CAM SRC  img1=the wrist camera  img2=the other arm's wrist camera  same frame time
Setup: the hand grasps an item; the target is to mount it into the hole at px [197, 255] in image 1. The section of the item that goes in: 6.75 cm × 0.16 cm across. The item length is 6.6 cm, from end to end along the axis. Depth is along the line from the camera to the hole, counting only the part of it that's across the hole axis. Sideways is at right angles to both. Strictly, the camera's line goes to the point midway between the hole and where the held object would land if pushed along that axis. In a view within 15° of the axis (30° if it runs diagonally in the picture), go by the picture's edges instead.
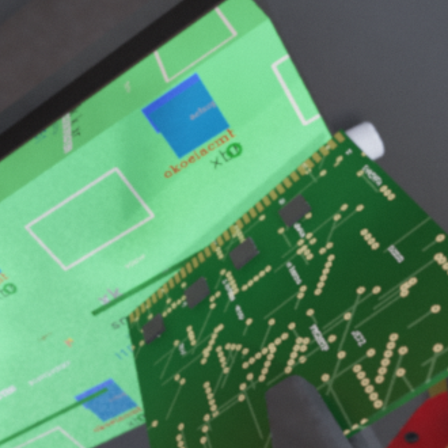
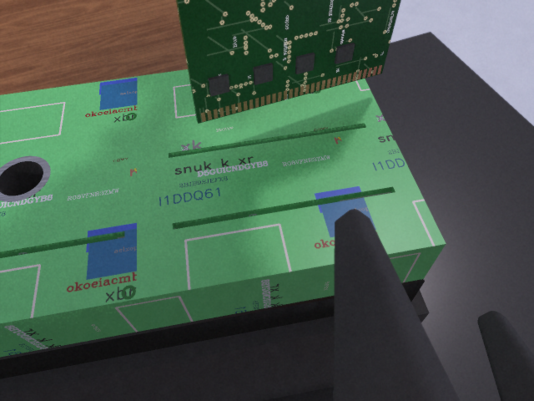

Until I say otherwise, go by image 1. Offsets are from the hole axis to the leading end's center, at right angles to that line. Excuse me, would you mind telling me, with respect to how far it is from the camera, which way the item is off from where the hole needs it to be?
Too near the camera
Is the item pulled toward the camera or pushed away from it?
pulled
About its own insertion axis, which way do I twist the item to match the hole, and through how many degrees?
Clockwise, through 12 degrees.
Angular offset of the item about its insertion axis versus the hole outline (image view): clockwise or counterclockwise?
counterclockwise
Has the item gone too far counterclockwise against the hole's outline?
Yes
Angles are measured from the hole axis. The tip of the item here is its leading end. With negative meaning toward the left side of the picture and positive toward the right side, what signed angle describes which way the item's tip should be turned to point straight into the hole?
+2°
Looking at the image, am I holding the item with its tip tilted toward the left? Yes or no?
Yes
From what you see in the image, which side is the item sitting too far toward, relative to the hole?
The right
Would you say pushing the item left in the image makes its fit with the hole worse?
No
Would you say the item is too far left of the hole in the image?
No
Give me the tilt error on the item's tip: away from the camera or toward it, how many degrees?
Away from the camera, 2°
